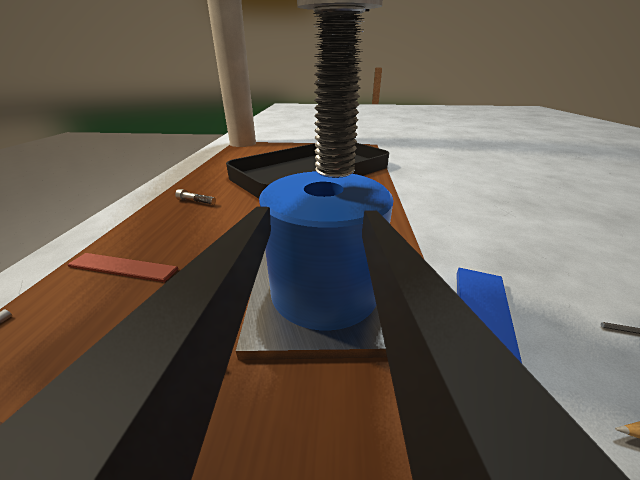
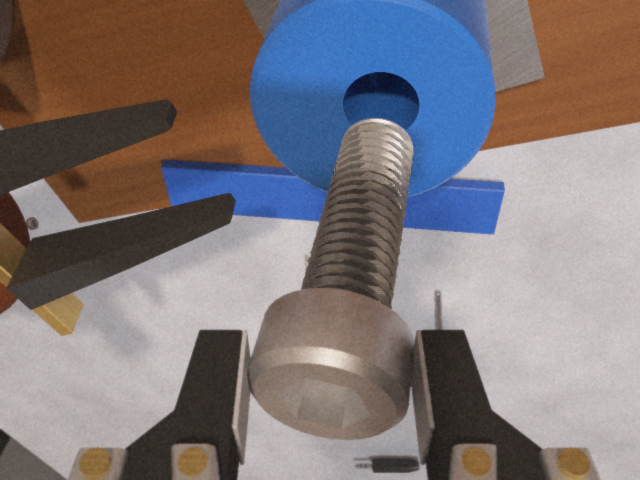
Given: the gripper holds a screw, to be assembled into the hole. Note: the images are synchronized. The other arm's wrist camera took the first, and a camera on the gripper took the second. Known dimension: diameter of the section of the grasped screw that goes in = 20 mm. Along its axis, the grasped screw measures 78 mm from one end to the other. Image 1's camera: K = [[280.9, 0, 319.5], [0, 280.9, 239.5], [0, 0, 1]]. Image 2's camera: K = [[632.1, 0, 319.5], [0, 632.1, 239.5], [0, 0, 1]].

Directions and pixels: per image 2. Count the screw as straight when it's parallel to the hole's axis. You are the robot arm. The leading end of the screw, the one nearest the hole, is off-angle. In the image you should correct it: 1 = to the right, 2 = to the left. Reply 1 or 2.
2
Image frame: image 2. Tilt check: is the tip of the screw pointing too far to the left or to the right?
right
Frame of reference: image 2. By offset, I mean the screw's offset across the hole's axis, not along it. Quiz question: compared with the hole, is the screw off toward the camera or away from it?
Away from it
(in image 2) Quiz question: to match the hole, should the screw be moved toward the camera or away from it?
Toward it
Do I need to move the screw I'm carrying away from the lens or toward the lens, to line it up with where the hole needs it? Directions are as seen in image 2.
I need to move it toward the lens.
